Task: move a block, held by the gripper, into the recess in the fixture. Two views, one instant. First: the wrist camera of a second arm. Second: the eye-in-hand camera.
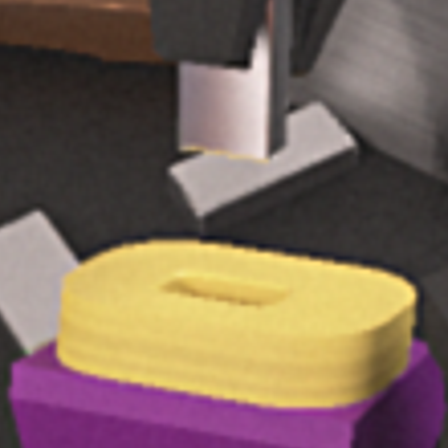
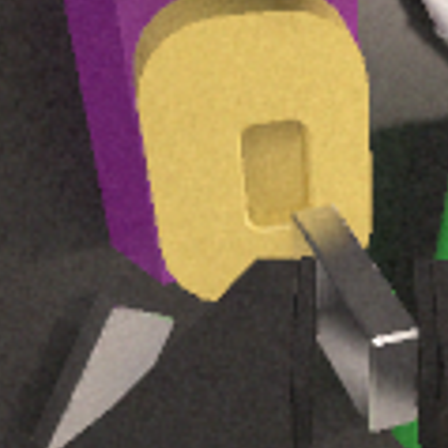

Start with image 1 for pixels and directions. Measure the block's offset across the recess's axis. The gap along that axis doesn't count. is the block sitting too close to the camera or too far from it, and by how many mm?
too close to the camera, 1.6 mm

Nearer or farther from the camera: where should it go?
farther

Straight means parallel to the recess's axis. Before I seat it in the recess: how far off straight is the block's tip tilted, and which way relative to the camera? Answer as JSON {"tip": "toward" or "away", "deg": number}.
{"tip": "away", "deg": 8}

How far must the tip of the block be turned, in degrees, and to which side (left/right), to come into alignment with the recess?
4 degrees, left
